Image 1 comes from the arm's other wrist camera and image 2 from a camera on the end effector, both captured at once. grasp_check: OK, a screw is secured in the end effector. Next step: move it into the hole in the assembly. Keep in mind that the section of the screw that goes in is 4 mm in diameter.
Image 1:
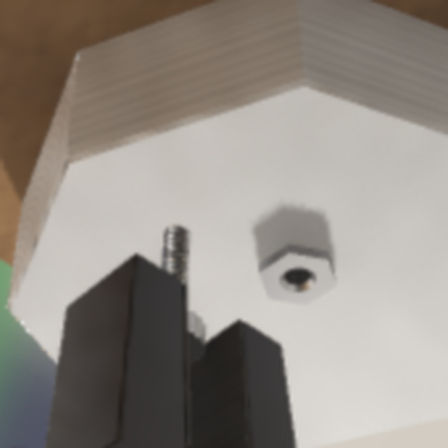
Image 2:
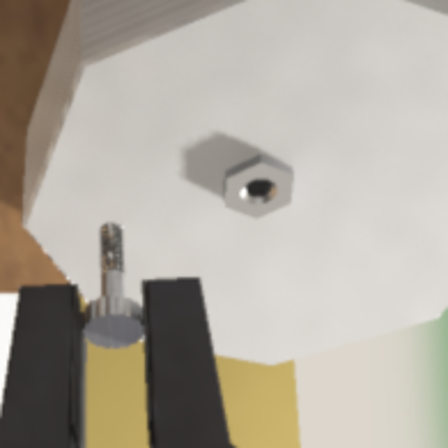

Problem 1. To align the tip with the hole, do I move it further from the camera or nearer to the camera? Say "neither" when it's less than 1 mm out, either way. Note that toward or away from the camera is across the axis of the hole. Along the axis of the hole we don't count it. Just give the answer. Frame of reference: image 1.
further
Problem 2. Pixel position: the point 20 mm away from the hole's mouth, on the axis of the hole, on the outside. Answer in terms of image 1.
(304, 381)
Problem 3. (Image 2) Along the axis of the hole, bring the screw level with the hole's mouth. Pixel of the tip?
(111, 205)
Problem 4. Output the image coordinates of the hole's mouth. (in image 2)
(259, 191)
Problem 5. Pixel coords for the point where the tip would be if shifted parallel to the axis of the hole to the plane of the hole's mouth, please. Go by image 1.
(178, 205)
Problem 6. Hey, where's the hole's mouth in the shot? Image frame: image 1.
(297, 280)
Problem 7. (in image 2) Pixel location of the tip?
(111, 229)
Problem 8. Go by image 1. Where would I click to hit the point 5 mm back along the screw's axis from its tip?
(175, 259)
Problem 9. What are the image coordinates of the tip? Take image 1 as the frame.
(177, 233)
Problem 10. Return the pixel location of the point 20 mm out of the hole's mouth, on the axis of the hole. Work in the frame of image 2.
(272, 283)
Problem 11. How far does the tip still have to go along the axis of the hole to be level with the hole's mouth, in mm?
5.6 mm
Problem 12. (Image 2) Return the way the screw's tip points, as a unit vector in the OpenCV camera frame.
[-0.05, -0.84, 0.55]
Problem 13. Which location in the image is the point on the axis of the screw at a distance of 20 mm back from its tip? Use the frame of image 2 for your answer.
(113, 329)
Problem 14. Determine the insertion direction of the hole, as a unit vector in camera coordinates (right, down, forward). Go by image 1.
[-0.02, -0.80, 0.60]
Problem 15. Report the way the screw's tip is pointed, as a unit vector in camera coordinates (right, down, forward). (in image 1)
[0.02, -0.82, 0.57]
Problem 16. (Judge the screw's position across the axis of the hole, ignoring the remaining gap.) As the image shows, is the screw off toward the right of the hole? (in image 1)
No
